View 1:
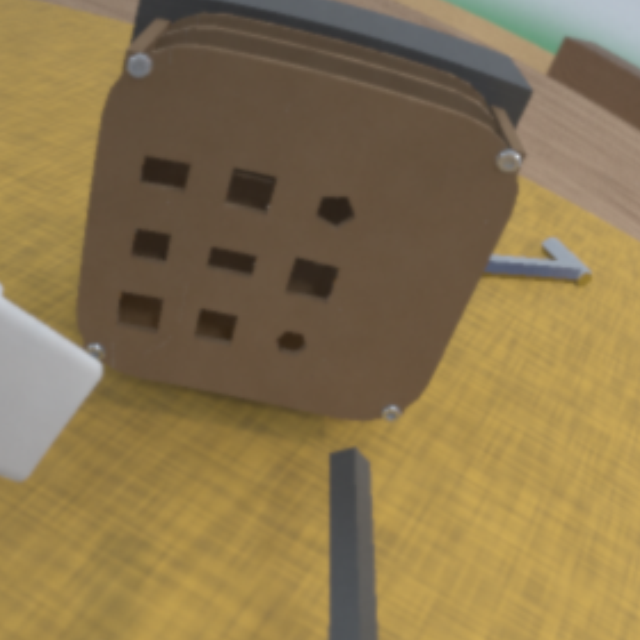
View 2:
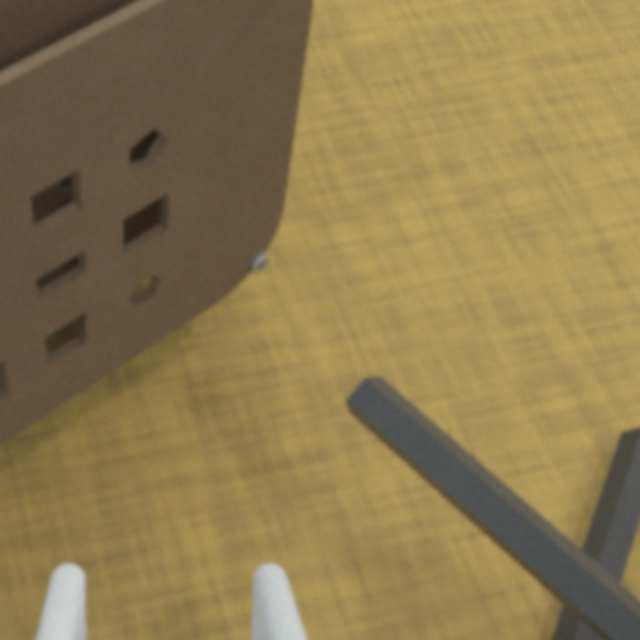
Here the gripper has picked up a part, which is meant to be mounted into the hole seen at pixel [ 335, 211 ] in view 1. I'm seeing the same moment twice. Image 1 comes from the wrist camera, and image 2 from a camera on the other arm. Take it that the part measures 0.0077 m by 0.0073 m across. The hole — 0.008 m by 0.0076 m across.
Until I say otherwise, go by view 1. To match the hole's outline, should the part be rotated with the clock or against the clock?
with
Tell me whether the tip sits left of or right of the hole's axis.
right
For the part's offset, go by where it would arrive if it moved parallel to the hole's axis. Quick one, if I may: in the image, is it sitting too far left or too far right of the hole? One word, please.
right
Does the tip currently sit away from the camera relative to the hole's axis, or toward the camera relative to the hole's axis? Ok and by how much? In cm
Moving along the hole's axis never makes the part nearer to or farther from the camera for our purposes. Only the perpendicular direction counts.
away, 3.05 cm
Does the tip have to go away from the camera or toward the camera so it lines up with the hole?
toward
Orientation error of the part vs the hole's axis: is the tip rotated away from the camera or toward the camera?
away
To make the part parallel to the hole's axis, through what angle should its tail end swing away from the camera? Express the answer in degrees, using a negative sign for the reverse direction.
+2.8
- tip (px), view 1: (348, 462)
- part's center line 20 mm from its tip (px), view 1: (349, 541)
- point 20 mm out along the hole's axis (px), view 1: (333, 259)
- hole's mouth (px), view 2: (146, 151)
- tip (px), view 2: (361, 392)
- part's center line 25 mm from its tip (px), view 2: (481, 497)
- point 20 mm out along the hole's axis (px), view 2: (235, 230)
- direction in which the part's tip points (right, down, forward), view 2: [-0.63, -0.61, 0.48]
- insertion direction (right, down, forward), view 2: [-0.63, -0.64, 0.44]
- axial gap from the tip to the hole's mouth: 4.02 cm
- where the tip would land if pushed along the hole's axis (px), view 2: (196, 240)
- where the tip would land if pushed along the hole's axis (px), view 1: (347, 338)
